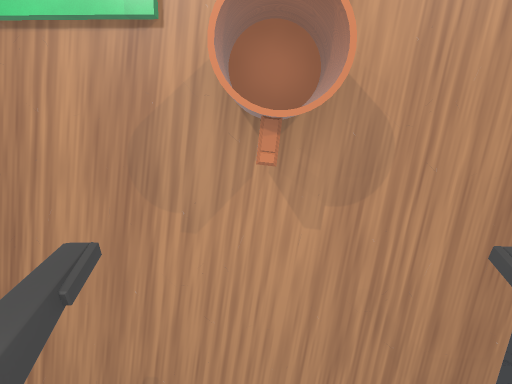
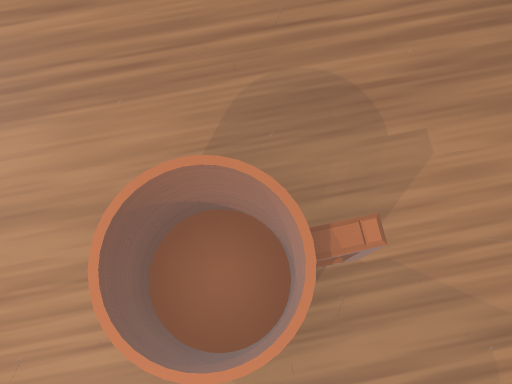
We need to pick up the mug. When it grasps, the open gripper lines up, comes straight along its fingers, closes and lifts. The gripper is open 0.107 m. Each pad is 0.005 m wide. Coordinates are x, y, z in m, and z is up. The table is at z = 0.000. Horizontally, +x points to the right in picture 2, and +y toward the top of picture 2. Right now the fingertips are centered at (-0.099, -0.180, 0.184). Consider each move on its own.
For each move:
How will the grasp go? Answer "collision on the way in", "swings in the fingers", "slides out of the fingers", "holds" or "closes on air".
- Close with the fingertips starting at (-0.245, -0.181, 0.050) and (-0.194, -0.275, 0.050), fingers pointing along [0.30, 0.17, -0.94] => closes on air
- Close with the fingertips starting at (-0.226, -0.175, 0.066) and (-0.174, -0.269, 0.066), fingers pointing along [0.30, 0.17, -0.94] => slides out of the fingers
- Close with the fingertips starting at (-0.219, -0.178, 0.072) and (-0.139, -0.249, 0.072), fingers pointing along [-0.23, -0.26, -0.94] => holds
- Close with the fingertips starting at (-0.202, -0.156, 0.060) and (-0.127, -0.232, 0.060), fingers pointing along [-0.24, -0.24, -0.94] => holds
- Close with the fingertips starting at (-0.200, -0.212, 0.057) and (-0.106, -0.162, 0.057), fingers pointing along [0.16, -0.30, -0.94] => collision on the way in
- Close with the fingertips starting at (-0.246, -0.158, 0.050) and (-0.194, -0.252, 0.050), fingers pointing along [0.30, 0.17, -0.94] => closes on air
